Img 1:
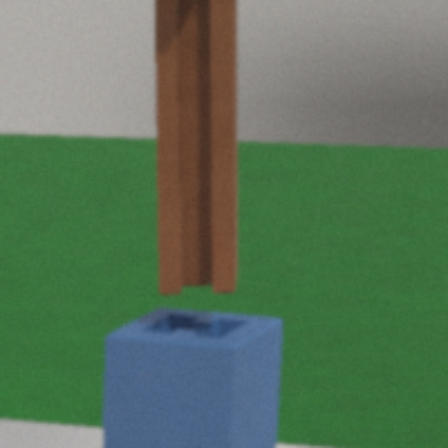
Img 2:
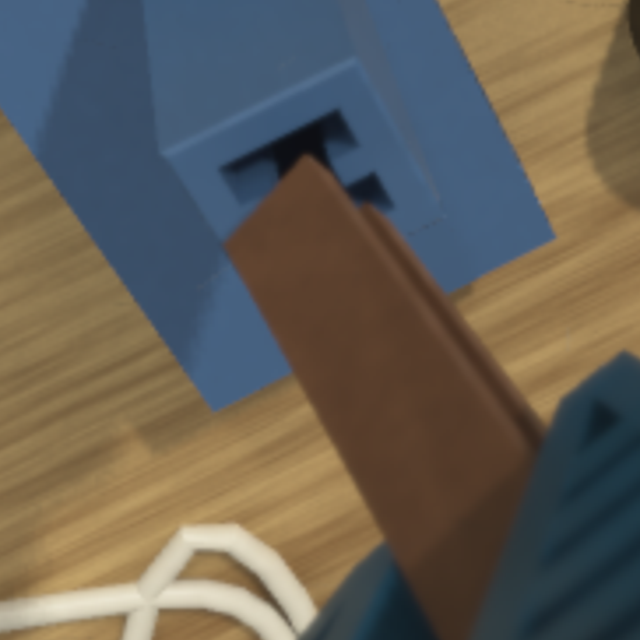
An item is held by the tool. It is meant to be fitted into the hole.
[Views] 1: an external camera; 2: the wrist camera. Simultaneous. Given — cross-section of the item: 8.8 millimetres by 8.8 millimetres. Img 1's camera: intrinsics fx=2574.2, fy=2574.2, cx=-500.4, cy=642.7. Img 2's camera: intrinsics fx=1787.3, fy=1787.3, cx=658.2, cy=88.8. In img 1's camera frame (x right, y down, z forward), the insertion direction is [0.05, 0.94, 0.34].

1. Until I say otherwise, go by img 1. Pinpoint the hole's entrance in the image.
[194, 325]
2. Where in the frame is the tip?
[198, 282]
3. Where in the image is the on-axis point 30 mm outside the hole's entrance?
[205, 77]
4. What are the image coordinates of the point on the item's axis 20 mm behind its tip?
[197, 123]
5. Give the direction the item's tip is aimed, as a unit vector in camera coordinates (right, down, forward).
[0.14, 0.87, 0.47]
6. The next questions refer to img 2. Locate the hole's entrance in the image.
[308, 188]
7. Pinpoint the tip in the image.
[306, 229]
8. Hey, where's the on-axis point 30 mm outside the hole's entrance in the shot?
[366, 422]
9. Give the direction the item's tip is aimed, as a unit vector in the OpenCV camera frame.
[-0.43, -0.34, 0.84]
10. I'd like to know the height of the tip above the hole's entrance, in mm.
5
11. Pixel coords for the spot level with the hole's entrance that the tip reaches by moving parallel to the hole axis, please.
[297, 194]
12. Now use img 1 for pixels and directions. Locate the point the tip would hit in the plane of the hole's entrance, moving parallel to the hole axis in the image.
[197, 324]
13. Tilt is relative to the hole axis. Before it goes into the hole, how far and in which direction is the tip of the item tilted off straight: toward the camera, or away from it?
10° away from the camera
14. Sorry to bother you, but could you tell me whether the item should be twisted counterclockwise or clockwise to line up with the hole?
Clockwise
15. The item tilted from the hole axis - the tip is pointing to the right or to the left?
Right
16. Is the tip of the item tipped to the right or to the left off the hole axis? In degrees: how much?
3° right
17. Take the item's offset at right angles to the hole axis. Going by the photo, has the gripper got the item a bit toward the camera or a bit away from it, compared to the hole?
A bit away from the camera, 1 mm.
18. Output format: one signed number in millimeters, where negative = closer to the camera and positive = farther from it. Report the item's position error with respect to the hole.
1
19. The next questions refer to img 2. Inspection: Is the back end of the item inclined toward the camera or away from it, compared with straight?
The back end is inclined 3° toward the camera.
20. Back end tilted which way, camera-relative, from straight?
Toward the camera.
